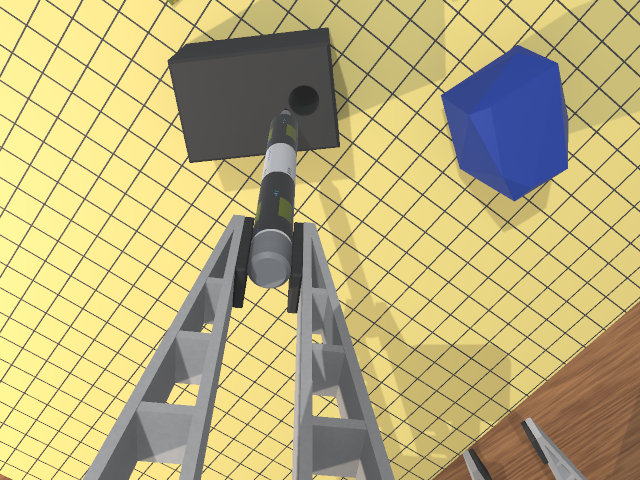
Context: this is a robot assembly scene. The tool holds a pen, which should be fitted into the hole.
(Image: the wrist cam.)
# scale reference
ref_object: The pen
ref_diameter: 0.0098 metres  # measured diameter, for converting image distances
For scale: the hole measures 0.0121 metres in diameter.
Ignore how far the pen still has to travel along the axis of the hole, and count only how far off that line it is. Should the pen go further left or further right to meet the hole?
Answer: right
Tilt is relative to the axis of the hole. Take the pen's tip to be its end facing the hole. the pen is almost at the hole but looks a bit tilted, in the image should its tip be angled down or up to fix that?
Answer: its tip should be angled down.
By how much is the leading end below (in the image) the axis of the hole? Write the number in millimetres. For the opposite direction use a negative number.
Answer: -0.8
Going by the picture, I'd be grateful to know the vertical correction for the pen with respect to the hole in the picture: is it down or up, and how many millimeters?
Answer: Down, 0.8 mm
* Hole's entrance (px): (304, 101)
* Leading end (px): (286, 109)
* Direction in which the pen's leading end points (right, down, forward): [-0.01, -0.50, 0.87]
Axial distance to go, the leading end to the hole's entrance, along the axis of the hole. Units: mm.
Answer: Unclear from nearly end-on: roughly 12 to 39 mm. A look from the side would help.
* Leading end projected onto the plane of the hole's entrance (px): (288, 99)
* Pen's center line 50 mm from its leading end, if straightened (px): (277, 152)
